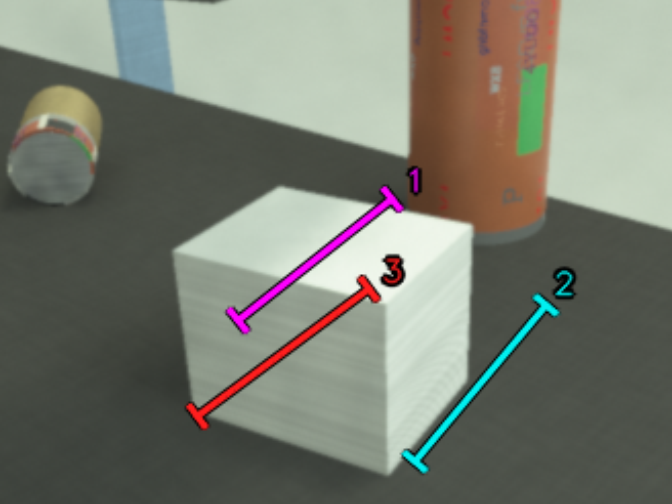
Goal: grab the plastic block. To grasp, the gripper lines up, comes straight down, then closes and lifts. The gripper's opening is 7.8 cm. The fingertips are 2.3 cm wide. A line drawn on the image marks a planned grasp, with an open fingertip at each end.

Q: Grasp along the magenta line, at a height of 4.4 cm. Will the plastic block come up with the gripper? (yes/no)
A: yes
